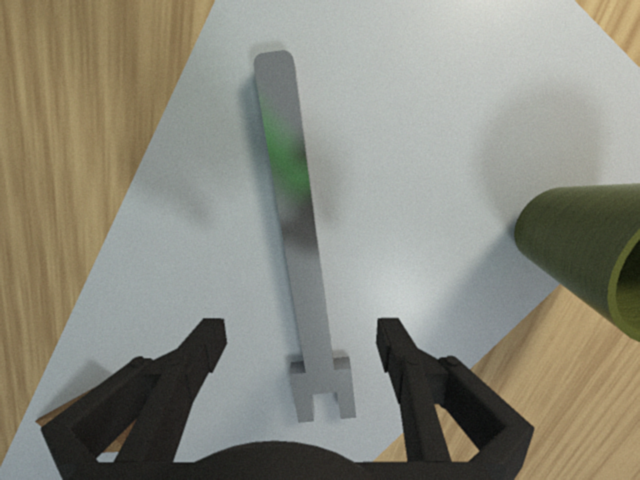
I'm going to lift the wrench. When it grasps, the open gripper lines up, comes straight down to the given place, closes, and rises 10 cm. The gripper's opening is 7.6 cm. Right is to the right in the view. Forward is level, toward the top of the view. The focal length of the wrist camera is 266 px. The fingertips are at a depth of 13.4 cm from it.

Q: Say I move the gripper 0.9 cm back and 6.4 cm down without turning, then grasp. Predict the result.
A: It's held firmly, and lifts cleanly.
